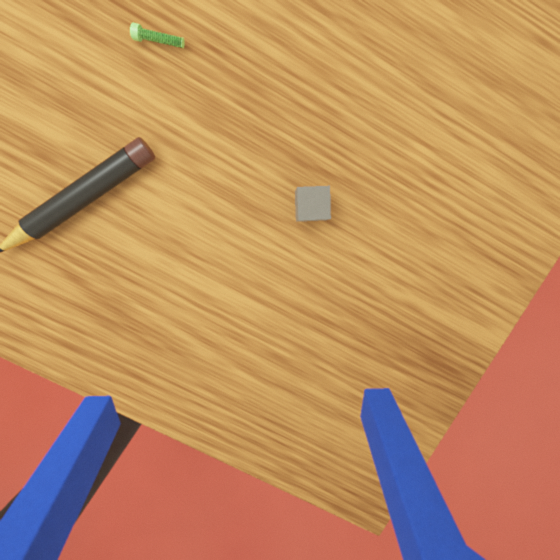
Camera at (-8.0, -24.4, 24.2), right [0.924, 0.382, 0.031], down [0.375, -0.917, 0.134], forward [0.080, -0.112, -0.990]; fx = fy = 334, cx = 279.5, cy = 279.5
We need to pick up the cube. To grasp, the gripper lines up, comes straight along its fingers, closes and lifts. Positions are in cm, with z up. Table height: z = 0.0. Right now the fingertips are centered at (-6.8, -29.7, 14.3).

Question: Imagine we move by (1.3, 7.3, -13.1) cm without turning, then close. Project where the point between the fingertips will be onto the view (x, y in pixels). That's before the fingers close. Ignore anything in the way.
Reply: (313, 222)

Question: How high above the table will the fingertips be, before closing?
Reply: 1.1 cm

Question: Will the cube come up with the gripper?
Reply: Yes

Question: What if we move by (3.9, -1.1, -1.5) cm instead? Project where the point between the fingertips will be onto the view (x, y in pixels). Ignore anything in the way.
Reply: (330, 447)

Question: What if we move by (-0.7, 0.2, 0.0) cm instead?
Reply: (221, 392)

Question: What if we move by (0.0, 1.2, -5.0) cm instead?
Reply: (259, 328)

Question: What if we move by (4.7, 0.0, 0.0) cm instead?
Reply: (376, 457)

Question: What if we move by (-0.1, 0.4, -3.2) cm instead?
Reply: (249, 358)

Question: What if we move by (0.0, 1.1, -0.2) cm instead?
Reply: (254, 372)

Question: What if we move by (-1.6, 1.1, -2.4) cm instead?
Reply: (216, 335)
